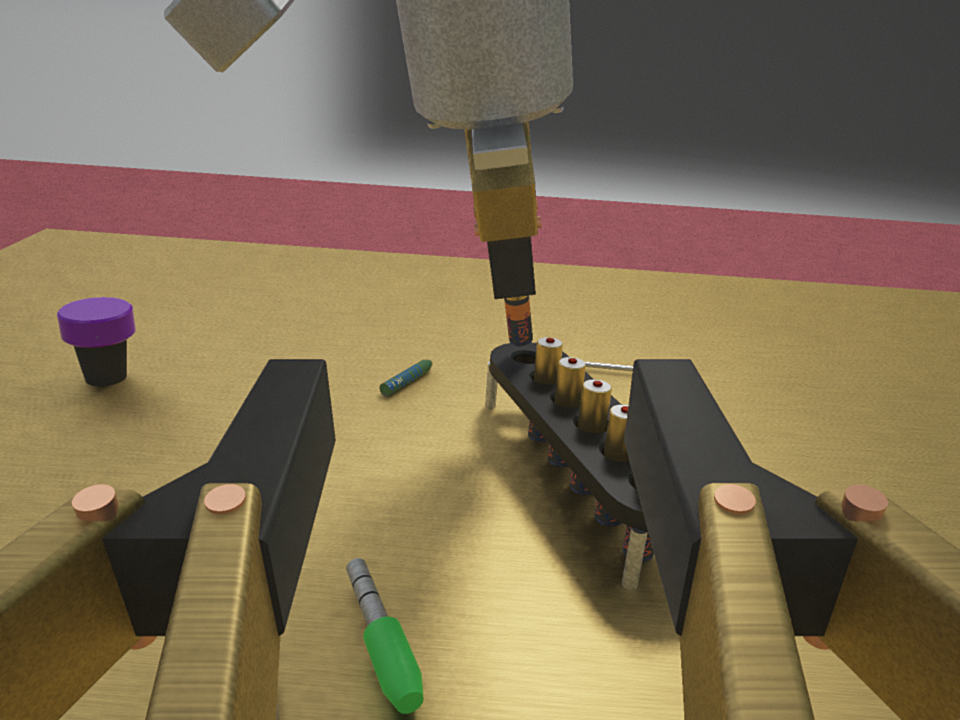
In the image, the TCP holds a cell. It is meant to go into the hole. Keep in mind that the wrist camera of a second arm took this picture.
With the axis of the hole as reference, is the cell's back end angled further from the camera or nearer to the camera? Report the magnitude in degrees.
nearer, 12 degrees
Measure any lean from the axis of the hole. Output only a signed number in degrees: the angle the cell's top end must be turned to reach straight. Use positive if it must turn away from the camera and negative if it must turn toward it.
12
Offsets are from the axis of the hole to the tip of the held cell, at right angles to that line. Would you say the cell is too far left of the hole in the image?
Yes
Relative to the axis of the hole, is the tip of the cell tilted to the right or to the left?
right
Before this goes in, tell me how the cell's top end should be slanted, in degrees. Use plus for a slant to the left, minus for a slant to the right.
-9°
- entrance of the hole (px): [526, 356]
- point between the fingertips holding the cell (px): [512, 278]
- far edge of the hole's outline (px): [527, 351]
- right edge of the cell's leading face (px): [532, 339]
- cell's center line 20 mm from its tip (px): [516, 300]
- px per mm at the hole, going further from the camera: 0.9
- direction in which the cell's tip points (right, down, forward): [0.12, 0.80, 0.59]
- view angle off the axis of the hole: 66 degrees
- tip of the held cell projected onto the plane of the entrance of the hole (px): [519, 355]
